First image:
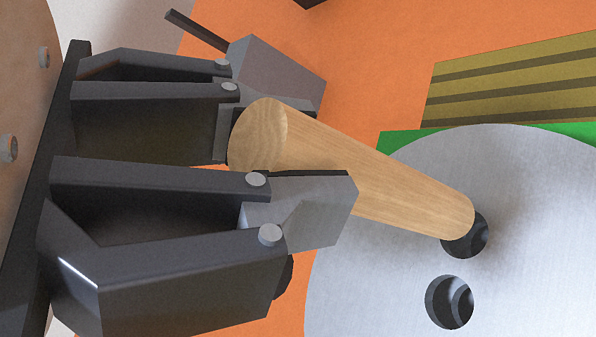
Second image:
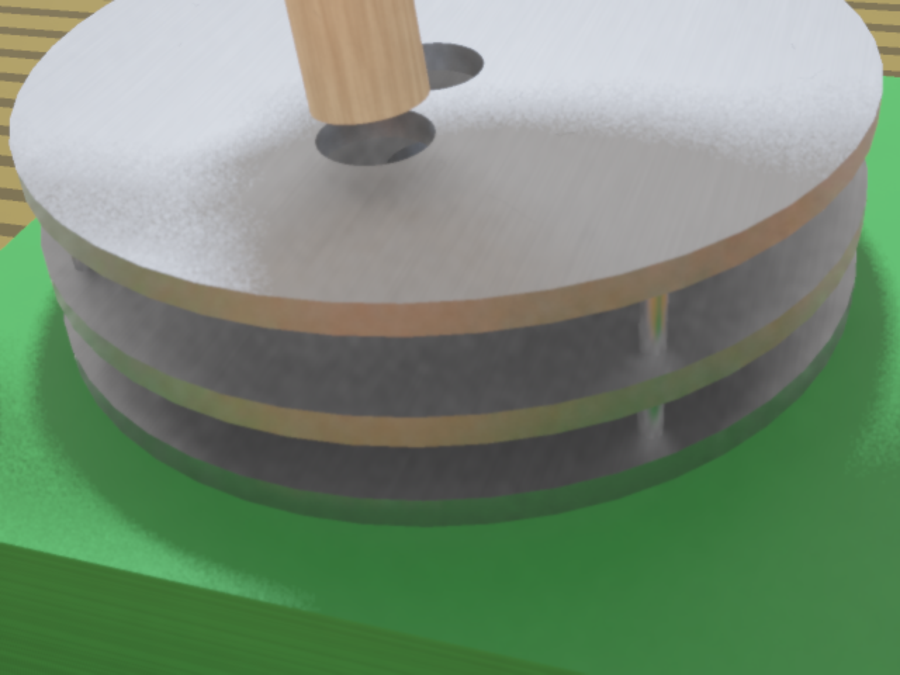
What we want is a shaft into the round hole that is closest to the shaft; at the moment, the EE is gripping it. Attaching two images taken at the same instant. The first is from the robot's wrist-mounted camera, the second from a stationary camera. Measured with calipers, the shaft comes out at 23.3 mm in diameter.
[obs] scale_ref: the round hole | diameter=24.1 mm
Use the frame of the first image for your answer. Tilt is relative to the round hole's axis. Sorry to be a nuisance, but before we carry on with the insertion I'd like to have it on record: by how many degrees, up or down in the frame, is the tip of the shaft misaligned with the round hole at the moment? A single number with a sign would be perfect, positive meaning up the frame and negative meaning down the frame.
+2°
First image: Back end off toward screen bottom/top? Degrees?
Toward screen bottom, 2°
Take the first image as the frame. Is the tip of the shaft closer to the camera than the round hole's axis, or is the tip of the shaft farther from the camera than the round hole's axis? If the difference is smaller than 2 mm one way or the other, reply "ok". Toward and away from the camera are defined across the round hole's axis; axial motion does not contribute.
Farther
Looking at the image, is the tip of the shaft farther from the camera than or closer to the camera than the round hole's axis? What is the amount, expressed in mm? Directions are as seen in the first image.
Farther, 4 mm
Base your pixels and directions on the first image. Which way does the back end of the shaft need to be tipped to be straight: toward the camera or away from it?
The back end needs to be tipped away from the camera.
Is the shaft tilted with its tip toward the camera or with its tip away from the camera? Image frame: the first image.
It's tilted 8° with its tip away from the camera.
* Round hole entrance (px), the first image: (462, 233)
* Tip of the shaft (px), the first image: (448, 215)
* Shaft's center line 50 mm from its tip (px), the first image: (392, 193)
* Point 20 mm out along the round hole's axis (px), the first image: (440, 222)
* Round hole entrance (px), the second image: (375, 135)
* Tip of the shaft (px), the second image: (369, 100)
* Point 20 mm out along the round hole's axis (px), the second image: (364, 42)
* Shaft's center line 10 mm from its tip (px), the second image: (359, 49)
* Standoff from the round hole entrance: 11 mm
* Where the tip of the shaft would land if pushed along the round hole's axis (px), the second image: (375, 150)
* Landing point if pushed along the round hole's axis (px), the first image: (460, 220)
